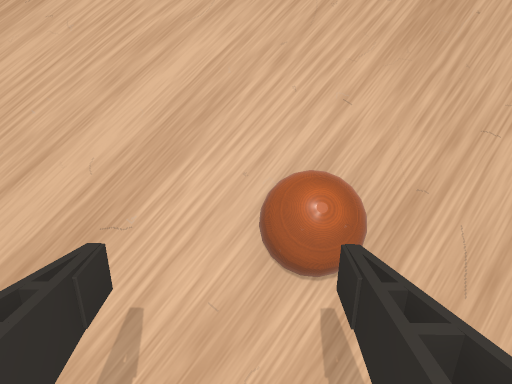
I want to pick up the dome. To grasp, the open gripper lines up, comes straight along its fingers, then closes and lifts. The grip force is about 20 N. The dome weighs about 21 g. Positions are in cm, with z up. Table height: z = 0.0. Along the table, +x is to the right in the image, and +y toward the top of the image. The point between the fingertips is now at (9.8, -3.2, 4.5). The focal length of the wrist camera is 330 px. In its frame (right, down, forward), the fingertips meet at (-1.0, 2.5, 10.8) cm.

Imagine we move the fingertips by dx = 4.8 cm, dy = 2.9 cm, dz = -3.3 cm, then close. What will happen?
It's held firmly, and lifts cleanly.

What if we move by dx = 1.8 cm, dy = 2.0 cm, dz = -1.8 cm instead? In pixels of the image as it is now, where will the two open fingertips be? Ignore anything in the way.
(181, 220) and (369, 221)
